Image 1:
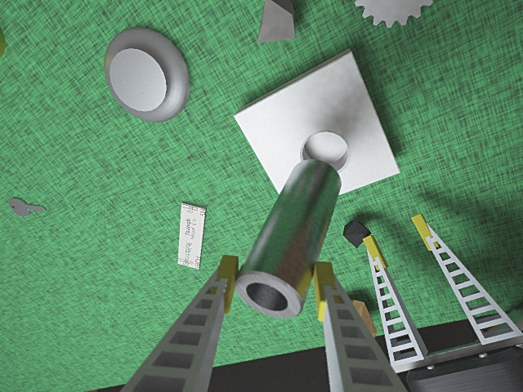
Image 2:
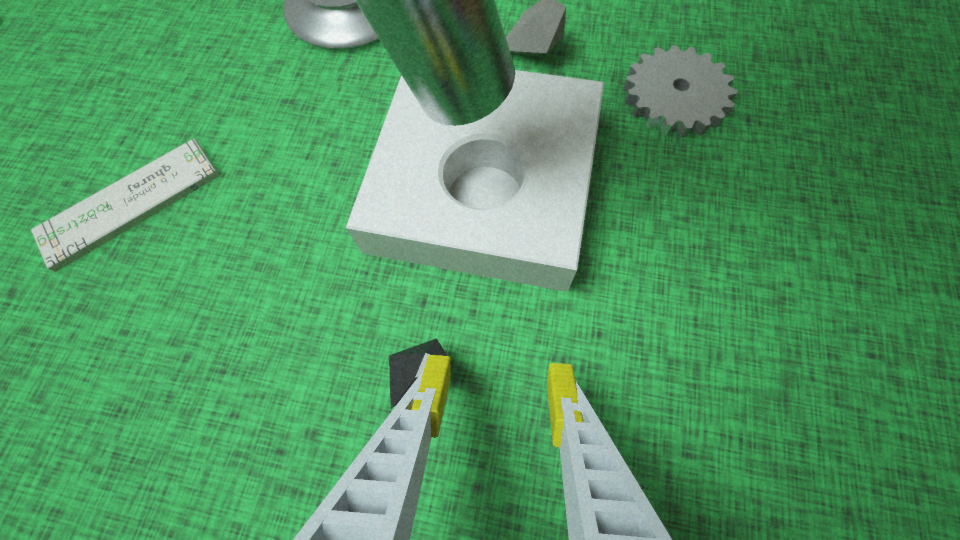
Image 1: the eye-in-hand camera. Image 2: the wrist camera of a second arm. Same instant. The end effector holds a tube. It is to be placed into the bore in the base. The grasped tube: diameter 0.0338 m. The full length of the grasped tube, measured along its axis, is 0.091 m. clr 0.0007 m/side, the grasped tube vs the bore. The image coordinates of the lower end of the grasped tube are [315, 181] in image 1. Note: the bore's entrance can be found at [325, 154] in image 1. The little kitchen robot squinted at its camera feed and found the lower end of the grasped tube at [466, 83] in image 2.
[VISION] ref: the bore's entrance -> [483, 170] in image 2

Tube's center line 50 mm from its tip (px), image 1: [292, 234]
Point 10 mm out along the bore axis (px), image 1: [324, 159]
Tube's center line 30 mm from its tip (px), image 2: [430, 5]
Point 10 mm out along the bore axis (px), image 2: [482, 155]
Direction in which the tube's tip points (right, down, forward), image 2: [0.30, 0.35, 0.89]
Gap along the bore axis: 45.2 mm
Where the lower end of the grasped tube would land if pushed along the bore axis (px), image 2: [472, 164]
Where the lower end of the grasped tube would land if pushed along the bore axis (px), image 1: [317, 155]
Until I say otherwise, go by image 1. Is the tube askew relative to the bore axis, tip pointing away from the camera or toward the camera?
Toward
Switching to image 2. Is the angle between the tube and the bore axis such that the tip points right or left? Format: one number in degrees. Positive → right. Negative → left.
16
